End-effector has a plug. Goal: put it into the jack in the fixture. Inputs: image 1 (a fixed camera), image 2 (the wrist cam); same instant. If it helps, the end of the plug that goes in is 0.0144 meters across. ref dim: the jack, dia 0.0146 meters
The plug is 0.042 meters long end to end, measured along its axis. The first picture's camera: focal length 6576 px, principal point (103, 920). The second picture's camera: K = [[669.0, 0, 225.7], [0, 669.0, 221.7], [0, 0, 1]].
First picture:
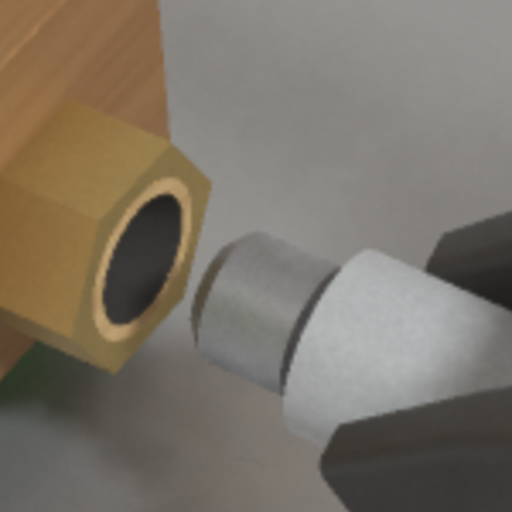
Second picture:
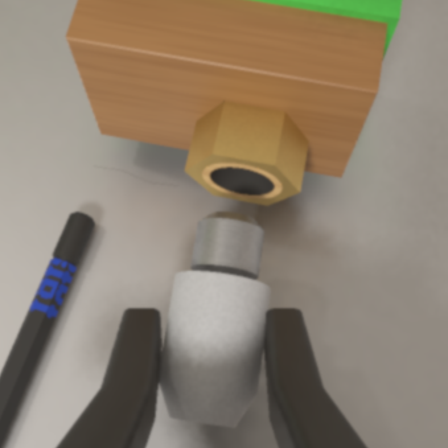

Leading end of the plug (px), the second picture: (232, 218)
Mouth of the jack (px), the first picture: (142, 259)
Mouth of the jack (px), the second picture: (242, 181)

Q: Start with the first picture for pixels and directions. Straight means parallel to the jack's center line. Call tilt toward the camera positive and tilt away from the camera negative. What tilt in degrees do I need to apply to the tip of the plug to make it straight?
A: -5.3°
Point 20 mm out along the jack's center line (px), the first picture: (305, 331)
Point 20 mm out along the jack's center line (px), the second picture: (224, 267)

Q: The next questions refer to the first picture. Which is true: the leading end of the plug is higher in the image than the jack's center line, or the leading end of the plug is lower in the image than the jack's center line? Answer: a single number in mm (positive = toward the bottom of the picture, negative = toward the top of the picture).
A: -0.4

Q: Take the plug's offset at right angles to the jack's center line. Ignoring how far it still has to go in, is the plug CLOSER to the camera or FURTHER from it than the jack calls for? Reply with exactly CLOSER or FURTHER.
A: CLOSER

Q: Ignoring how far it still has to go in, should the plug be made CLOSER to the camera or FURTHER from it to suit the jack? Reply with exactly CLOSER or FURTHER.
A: FURTHER
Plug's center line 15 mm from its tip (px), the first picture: (342, 345)
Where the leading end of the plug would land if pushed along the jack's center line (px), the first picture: (140, 254)
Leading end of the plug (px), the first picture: (215, 287)
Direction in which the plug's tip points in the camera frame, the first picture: [-0.85, -0.42, 0.31]
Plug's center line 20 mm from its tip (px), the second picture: (218, 311)
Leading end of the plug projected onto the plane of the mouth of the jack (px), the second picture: (240, 179)

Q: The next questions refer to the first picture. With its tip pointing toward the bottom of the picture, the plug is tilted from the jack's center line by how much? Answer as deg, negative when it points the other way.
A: -0.6

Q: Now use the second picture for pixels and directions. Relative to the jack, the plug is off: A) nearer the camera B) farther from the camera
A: A

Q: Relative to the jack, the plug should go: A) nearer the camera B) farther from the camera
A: B
